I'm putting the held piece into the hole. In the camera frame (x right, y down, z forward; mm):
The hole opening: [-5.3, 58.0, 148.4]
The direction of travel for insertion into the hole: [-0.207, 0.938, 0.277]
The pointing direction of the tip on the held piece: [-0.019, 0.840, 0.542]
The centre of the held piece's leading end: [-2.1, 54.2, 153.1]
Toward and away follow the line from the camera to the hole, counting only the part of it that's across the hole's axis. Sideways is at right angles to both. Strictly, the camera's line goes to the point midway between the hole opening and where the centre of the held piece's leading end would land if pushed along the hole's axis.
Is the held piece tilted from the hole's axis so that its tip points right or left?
right

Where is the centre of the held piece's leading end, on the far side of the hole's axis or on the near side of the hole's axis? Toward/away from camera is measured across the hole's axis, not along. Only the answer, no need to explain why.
far side

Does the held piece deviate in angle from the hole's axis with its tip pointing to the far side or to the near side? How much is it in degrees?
far side, 18°

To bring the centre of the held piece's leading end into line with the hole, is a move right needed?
no
